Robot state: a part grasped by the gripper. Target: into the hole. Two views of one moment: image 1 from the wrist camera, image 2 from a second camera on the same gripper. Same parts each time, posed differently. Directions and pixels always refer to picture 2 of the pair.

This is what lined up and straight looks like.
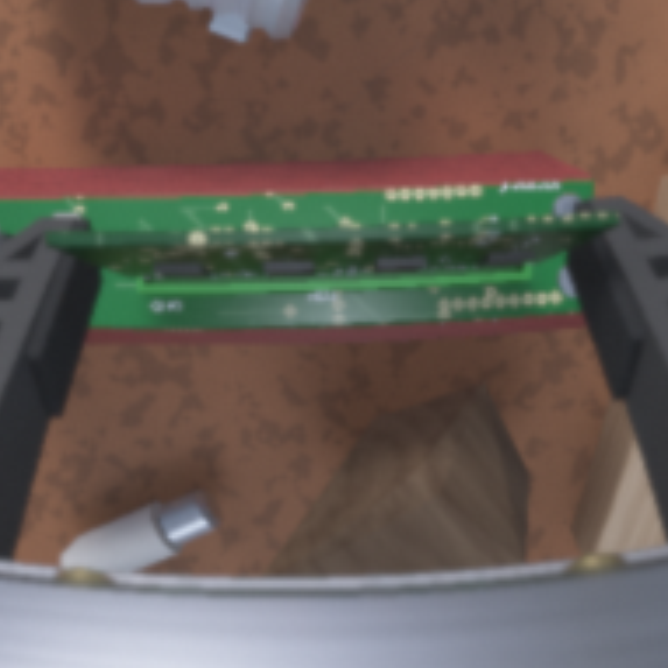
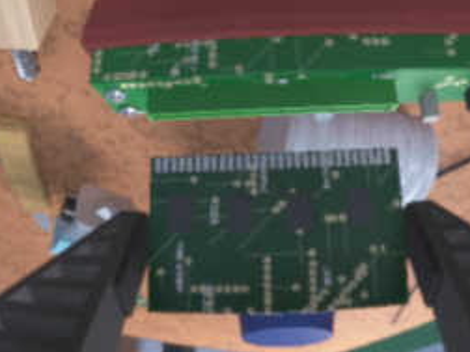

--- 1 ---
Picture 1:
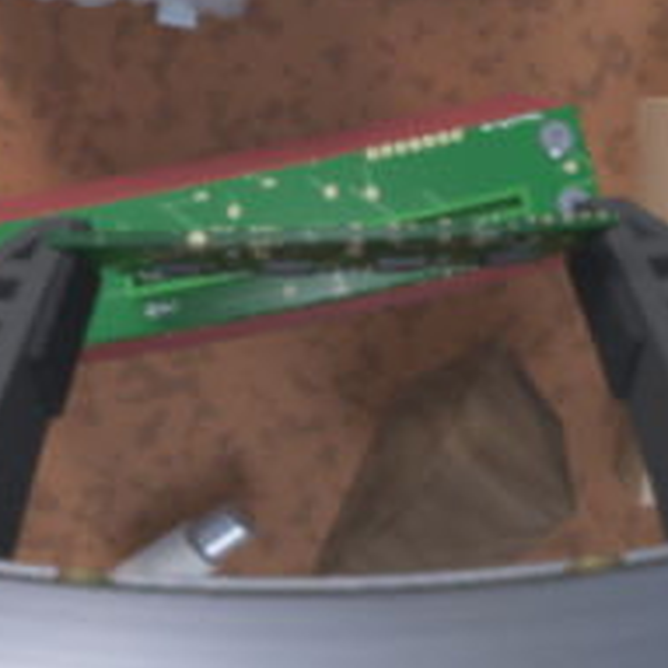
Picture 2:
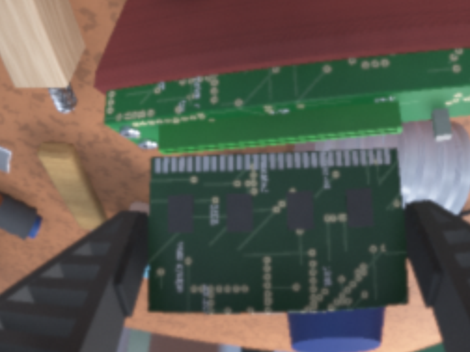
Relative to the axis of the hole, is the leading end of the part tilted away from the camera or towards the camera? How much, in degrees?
0 degrees
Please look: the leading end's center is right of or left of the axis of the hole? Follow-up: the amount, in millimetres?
Left, 0.6 mm
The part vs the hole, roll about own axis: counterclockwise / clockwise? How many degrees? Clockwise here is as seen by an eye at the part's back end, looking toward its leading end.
Clockwise, 10 degrees
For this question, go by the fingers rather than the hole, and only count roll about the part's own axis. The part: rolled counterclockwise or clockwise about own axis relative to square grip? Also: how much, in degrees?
0 degrees
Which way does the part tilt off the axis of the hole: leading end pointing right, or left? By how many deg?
0 degrees
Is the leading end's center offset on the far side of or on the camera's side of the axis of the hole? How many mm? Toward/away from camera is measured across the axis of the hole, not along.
Camera's side, 4.2 mm
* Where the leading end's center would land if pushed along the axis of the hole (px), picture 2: (273, 137)

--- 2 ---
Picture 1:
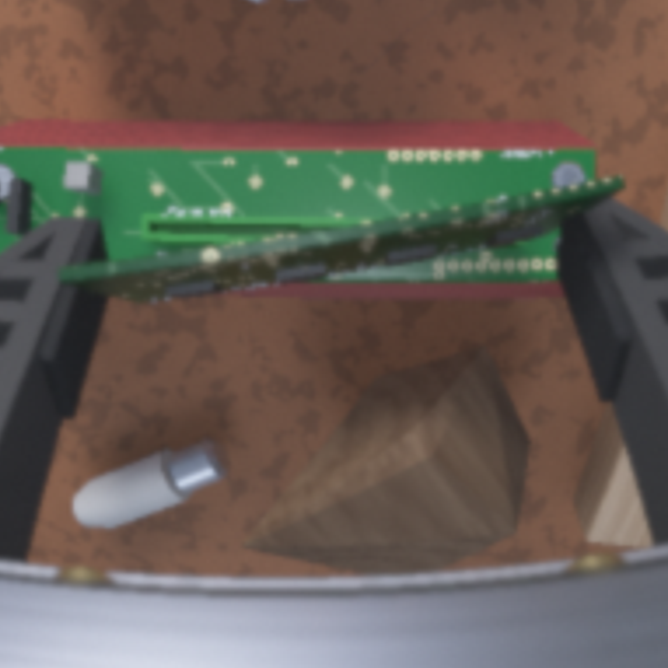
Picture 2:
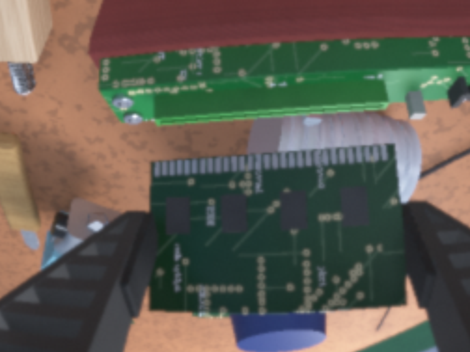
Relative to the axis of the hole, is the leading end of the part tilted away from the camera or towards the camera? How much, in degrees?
Towards, 2 degrees
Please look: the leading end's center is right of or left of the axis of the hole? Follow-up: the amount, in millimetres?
Left, 2.2 mm
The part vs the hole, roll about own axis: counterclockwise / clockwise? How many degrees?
Counterclockwise, 10 degrees
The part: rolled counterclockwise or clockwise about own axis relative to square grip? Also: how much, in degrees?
Counterclockwise, 7 degrees
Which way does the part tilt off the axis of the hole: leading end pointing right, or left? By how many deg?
Right, 3 degrees
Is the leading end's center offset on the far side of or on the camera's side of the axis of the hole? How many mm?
Camera's side, 7.0 mm
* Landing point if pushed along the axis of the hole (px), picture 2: (263, 103)
